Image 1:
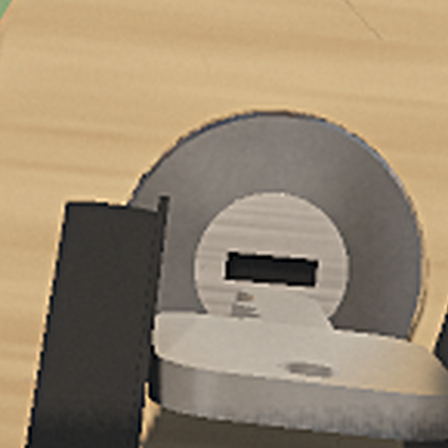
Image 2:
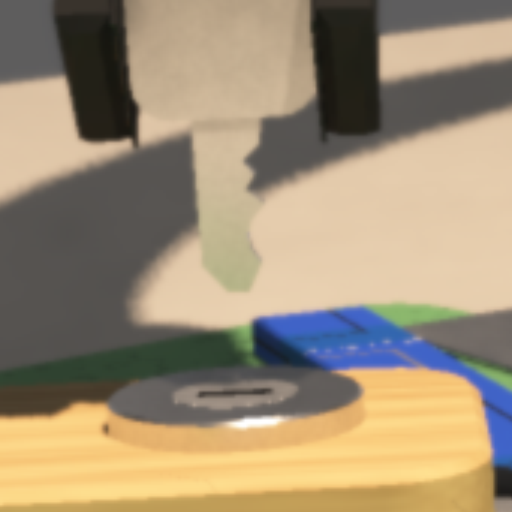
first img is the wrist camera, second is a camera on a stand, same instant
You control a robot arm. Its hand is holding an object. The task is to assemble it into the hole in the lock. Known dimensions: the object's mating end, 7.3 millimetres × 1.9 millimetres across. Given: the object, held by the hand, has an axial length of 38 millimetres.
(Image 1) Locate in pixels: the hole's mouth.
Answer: (271, 269)
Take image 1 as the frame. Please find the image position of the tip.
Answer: (265, 299)
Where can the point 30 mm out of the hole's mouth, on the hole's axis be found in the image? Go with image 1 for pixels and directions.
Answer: (296, 341)
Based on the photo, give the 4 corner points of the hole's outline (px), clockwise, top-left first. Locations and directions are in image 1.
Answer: (227, 251), (318, 259), (315, 287), (224, 279)
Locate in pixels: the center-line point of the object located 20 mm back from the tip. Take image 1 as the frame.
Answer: (286, 347)
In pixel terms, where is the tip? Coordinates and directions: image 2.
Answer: (239, 290)
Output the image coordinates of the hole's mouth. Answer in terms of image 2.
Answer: (235, 393)
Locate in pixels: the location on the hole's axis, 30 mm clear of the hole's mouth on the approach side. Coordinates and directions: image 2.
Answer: (219, 114)
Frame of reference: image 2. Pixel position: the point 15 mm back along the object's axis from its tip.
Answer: (229, 151)
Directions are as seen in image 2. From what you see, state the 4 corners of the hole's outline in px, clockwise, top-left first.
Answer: (198, 392), (273, 388), (273, 393), (197, 397)
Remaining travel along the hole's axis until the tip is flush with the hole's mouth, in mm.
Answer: 11.0 mm
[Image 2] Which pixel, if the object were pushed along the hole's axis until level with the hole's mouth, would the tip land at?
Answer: (245, 391)
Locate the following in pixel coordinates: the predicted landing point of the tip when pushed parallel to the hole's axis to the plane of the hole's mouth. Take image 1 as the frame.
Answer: (259, 276)
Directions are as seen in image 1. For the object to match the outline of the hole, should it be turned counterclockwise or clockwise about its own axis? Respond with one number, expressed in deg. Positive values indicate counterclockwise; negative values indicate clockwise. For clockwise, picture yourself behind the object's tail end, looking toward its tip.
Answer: 2
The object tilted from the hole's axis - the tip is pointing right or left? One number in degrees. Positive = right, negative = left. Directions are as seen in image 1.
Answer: -1
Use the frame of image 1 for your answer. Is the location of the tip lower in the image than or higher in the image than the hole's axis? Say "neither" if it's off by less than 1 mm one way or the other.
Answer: neither
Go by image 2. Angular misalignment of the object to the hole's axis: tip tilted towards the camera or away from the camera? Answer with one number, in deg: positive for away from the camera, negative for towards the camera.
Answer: 1
